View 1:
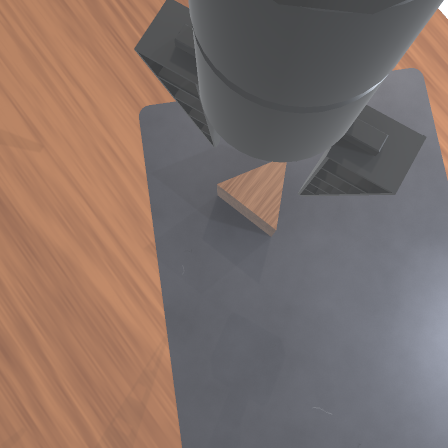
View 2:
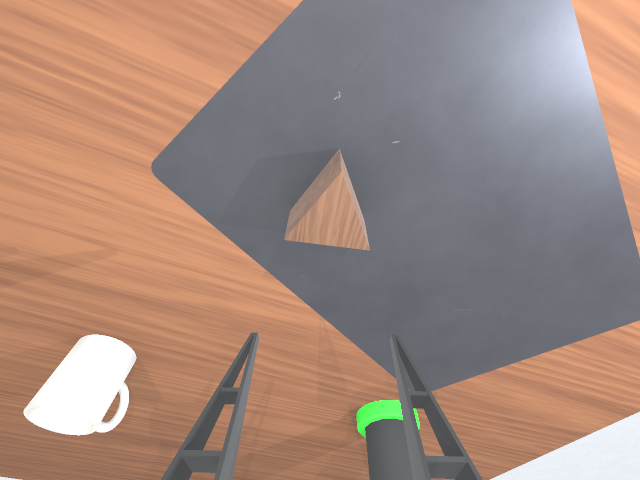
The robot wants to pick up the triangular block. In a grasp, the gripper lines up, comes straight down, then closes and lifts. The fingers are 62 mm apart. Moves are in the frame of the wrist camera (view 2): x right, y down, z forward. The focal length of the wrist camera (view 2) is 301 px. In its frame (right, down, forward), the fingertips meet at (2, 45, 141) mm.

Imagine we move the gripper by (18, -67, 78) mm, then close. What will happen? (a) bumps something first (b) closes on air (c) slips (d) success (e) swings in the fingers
a

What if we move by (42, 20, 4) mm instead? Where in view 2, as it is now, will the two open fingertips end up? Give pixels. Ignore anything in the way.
(347, 373) and (476, 375)

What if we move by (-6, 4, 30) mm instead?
(258, 325) and (367, 326)

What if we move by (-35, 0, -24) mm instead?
(156, 355) and (315, 358)

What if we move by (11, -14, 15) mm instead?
(286, 300) and (405, 302)

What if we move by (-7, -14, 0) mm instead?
(244, 306) and (376, 308)

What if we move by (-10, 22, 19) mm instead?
(247, 365) and (363, 367)

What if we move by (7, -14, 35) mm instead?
(281, 292) and (387, 294)

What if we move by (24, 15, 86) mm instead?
(313, 319) and (395, 320)
